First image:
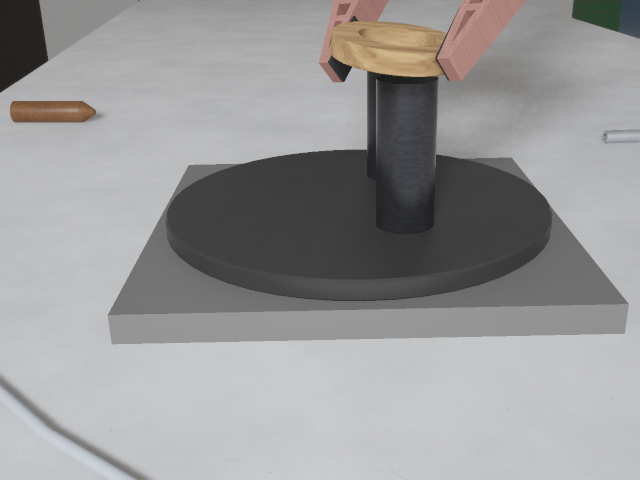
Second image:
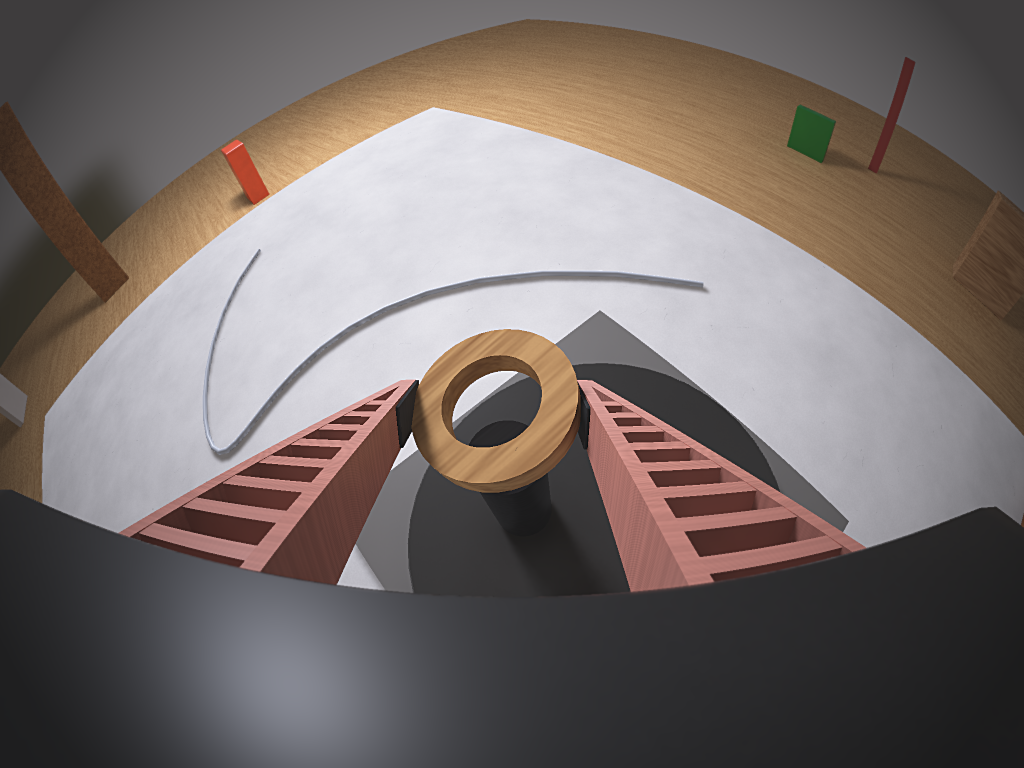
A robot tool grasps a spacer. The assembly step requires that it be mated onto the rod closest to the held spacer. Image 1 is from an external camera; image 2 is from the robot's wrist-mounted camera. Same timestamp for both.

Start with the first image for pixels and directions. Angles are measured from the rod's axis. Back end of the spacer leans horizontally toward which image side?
Right
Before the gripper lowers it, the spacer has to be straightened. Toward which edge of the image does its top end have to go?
Left
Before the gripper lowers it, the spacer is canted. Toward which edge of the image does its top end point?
Right
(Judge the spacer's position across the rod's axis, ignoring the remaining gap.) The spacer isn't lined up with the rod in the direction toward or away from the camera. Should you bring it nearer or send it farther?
Farther
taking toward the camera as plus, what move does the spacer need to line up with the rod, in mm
-8.7 mm
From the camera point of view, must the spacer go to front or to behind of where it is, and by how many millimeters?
To behind, 8.7 mm
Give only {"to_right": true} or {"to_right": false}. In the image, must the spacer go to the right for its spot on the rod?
{"to_right": true}
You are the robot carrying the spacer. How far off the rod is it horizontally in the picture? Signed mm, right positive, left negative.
-5.0 mm
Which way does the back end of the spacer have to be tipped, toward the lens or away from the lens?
Away from the lens
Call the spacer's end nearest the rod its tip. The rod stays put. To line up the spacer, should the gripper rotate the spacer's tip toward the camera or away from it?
Rotate the tip 5° toward the camera.
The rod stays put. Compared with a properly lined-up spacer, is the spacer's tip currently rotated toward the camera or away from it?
The tip is rotated 5° away from the camera.
